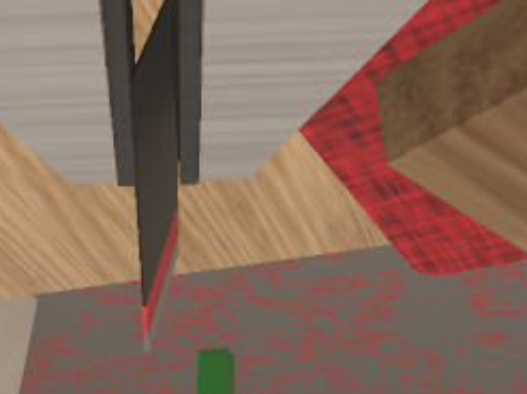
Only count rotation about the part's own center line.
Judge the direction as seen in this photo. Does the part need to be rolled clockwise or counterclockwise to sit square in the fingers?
Counterclockwise
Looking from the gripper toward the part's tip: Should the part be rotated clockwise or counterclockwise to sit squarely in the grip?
Counterclockwise
